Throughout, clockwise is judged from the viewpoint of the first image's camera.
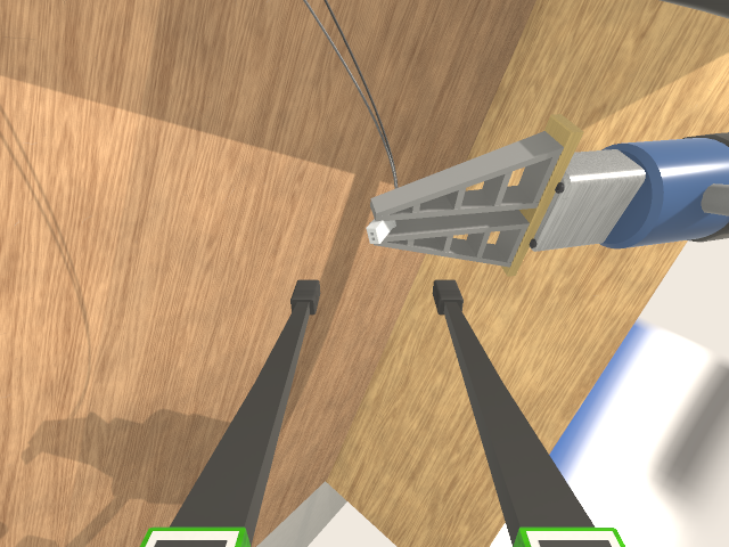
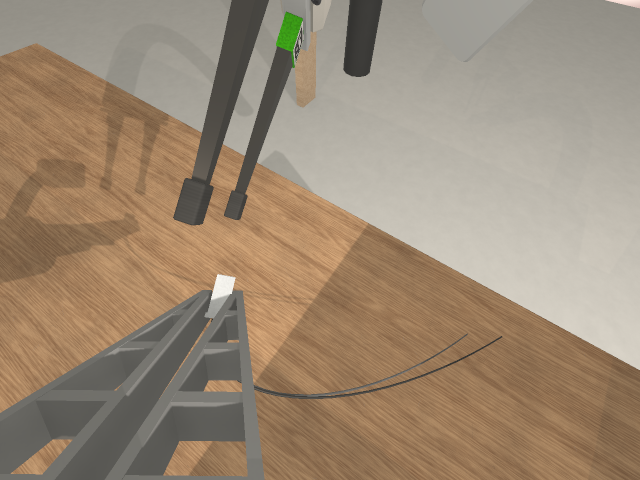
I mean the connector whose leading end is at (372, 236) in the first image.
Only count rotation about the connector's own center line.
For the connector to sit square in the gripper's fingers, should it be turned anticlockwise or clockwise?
clockwise
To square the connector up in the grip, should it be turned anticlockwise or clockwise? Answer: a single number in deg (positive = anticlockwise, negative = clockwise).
-20
